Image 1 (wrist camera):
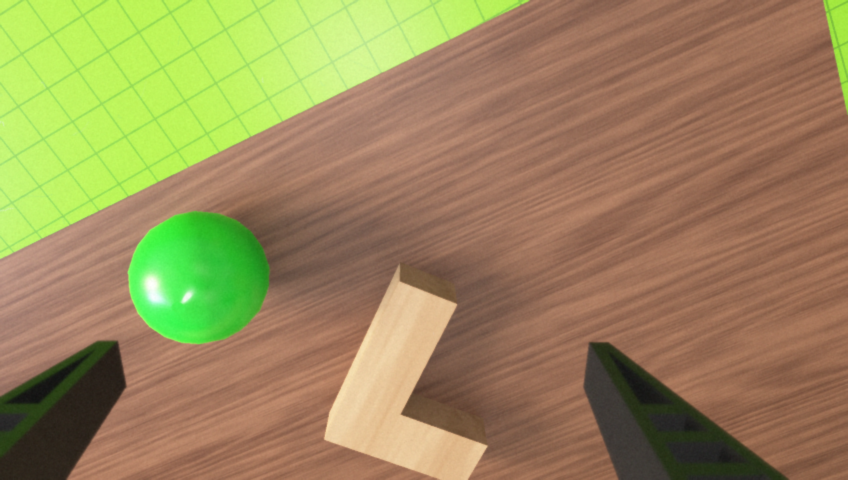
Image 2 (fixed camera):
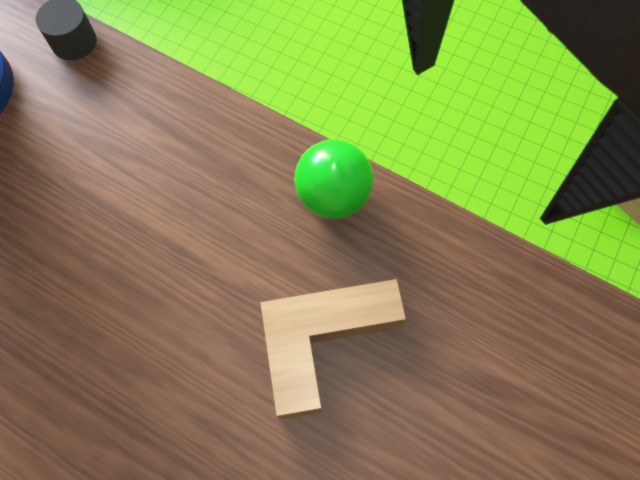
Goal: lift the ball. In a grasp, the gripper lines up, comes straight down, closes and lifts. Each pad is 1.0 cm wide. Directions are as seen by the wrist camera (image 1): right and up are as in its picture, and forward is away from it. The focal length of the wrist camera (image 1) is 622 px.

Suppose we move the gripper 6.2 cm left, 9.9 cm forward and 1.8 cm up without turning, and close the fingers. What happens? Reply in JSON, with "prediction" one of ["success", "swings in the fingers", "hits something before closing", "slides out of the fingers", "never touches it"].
{"prediction": "slides out of the fingers"}
